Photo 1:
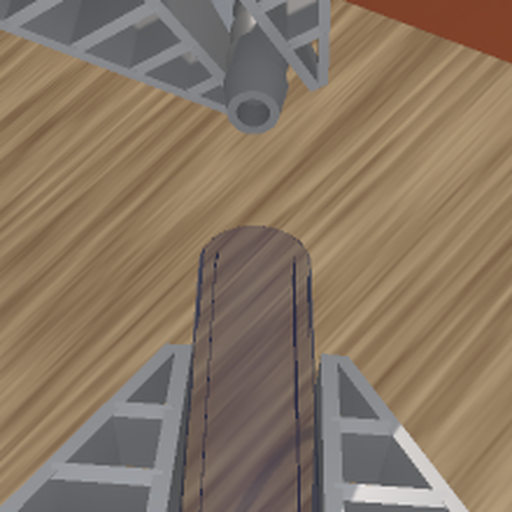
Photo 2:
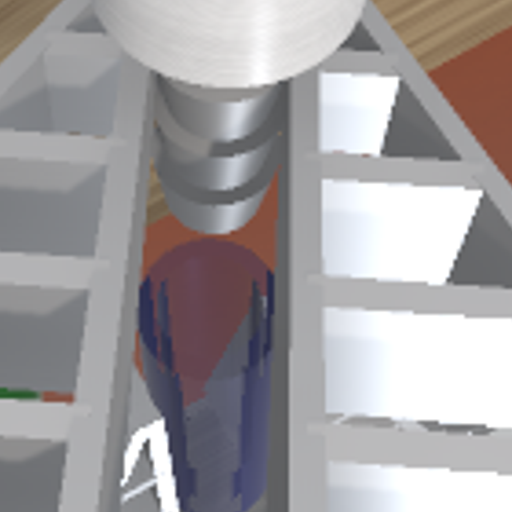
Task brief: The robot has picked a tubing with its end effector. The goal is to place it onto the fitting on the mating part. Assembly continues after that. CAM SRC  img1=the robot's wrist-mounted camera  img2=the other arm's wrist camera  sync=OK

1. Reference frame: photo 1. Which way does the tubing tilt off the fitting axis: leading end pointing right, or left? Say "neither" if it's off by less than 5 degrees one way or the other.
neither
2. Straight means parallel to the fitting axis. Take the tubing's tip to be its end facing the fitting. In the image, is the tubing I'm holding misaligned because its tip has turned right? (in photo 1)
No
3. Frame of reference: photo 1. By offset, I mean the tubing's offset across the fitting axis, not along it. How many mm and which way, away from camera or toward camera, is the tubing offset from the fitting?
2.2 mm away from the camera.
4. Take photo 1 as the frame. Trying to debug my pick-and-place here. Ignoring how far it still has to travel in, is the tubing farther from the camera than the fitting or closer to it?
Farther
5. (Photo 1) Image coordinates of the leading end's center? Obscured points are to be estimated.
[254, 264]
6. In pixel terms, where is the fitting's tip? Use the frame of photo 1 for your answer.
[253, 113]
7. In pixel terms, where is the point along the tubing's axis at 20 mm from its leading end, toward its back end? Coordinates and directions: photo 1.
[252, 399]
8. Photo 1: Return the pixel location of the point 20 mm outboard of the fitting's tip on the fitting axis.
[244, 211]
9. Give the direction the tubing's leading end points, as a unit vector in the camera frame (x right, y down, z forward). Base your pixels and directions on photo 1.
[0.03, -0.78, 0.63]
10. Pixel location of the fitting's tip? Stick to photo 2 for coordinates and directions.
[213, 189]
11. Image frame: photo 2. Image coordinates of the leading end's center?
[209, 305]
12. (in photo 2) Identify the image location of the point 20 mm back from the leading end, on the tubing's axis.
[211, 385]
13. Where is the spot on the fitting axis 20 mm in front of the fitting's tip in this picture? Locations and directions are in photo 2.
[206, 302]
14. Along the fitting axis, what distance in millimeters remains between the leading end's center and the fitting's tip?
27.0 mm
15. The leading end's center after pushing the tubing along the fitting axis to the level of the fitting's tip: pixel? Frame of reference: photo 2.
[219, 157]
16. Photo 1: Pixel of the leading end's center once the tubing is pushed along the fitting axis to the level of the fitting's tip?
[265, 126]
